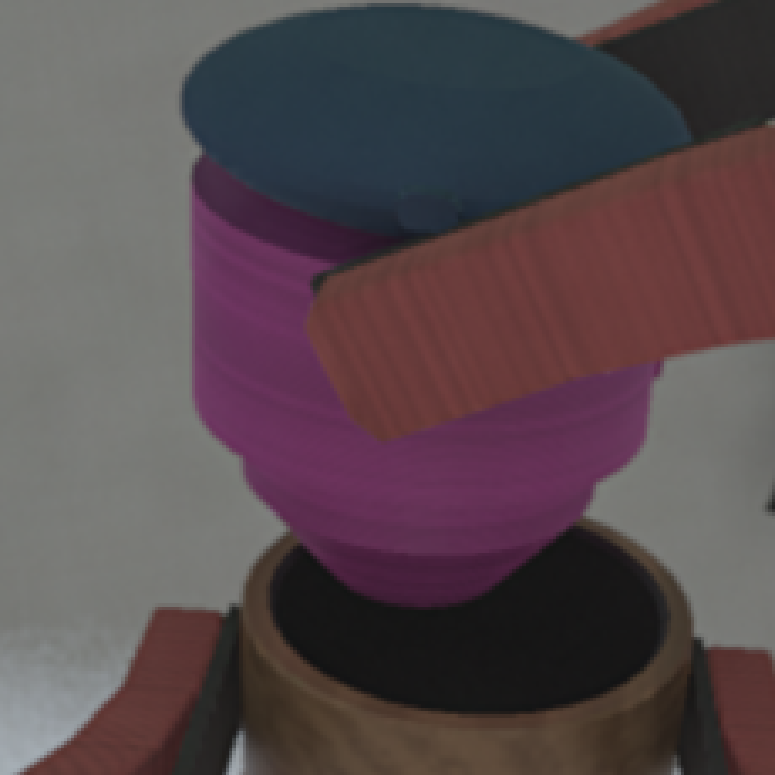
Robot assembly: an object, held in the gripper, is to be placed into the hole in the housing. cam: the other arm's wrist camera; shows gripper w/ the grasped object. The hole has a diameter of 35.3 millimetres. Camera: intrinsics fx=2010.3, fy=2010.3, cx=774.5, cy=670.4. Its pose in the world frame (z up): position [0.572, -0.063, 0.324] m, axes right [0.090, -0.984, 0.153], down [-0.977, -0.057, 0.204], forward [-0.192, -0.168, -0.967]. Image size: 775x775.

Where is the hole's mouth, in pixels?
(472, 600)
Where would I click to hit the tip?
(416, 562)
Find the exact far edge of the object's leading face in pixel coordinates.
(419, 522)
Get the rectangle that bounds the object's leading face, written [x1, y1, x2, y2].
[330, 521, 500, 605]
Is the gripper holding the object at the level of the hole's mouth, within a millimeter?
yes
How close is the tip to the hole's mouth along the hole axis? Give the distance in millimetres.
0.5 mm
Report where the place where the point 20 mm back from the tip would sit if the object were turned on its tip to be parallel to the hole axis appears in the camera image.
(426, 369)
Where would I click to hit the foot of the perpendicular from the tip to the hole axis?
(472, 595)
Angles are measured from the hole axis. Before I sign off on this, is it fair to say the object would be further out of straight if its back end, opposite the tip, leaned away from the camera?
Yes
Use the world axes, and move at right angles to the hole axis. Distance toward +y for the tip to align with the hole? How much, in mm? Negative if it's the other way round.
-5.3
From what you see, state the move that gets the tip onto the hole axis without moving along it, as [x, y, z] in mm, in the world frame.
[-2.0, -5.3, 4.8]
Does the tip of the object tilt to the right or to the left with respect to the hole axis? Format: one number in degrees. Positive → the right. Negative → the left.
0
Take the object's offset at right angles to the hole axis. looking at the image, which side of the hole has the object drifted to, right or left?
left
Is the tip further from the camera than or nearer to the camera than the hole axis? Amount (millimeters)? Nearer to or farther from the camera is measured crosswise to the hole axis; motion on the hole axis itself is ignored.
further, 5.1 mm
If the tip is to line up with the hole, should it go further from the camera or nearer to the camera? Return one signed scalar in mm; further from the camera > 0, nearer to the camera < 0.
-5.1
